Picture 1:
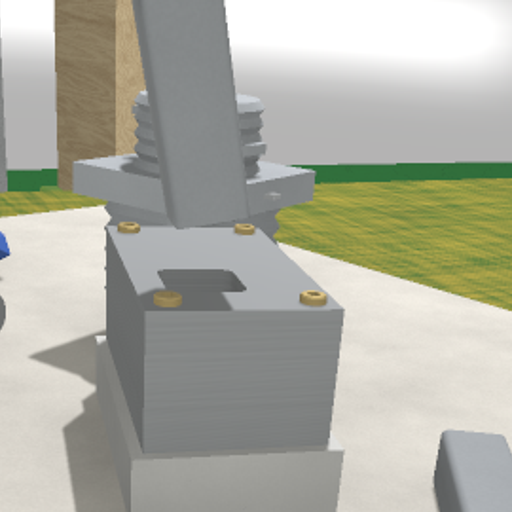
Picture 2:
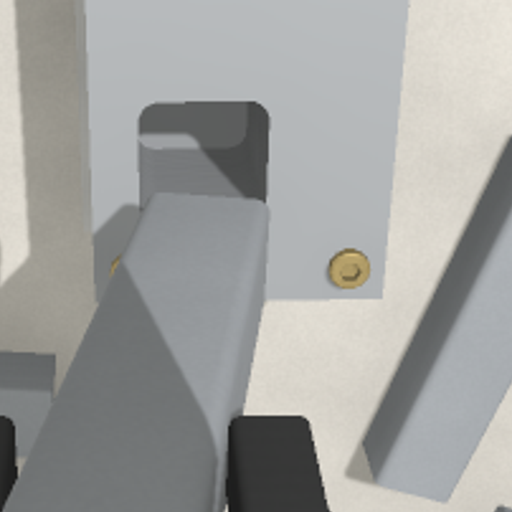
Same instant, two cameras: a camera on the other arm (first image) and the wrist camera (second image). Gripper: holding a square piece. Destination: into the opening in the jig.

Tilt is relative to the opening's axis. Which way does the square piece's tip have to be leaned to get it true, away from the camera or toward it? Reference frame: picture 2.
Toward

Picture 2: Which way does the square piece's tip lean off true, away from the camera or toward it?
Away

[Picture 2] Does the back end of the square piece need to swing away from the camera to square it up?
Yes

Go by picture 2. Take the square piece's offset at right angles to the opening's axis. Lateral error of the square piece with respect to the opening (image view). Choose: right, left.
Left

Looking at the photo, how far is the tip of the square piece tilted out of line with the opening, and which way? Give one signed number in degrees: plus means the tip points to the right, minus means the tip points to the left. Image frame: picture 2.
11°

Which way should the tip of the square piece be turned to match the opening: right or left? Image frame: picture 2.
Left

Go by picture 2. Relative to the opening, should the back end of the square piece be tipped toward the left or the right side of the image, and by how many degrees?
Toward the right side, 11 degrees

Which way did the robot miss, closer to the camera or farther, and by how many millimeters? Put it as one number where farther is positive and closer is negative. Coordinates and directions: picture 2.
+6.2 mm
